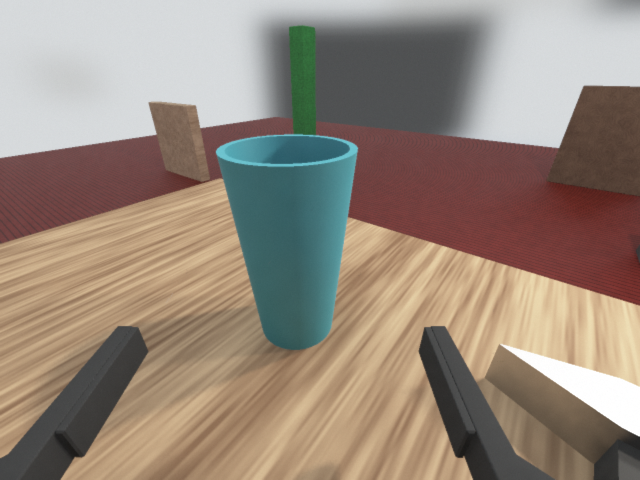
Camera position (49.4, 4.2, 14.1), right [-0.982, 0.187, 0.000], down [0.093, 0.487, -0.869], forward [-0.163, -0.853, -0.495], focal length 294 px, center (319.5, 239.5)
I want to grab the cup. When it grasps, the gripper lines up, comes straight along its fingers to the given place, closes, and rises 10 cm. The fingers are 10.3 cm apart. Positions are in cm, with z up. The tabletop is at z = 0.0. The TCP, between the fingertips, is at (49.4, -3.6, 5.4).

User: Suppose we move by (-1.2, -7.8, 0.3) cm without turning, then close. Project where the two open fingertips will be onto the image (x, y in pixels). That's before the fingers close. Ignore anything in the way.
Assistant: (205, 232) and (377, 232)

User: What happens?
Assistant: It's held firmly, and lifts cleanly.
